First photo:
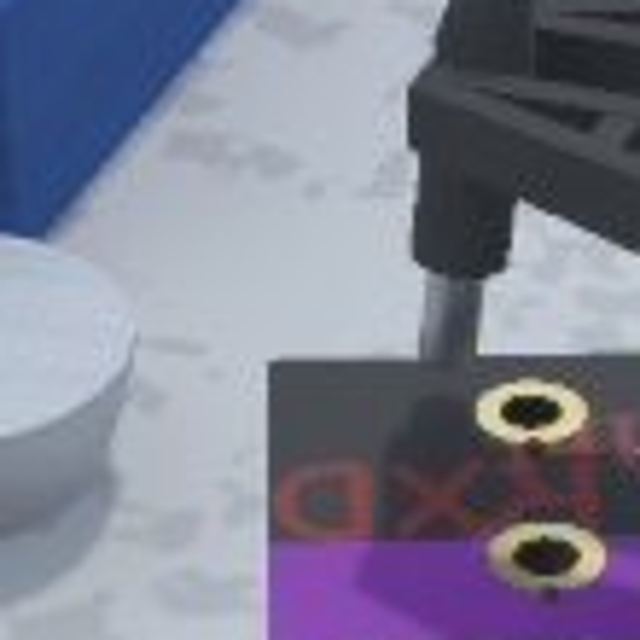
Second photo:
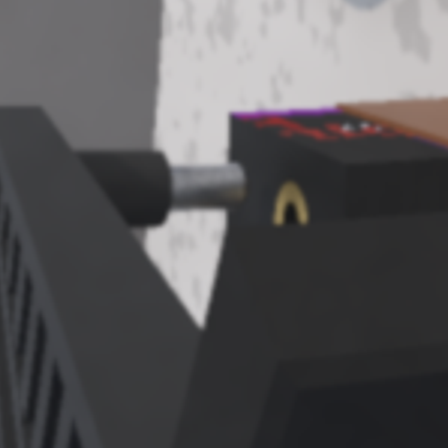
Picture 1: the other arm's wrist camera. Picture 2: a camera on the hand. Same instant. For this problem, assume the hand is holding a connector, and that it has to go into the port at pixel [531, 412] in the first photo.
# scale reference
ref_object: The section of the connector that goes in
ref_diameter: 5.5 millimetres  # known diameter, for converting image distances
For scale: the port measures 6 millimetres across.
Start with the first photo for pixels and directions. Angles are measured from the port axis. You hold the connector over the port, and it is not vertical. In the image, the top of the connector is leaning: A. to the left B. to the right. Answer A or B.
B

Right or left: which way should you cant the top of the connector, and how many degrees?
Left, 6 degrees

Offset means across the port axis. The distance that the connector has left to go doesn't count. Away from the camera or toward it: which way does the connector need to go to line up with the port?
toward

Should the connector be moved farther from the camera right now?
No

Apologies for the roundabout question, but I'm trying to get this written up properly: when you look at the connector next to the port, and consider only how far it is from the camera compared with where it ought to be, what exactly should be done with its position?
Move it closer to the camera

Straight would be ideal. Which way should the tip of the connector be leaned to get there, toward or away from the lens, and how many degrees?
Away from the lens, 3°

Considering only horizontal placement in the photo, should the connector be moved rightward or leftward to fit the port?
It should be moved rightward.

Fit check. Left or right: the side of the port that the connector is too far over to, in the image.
Left
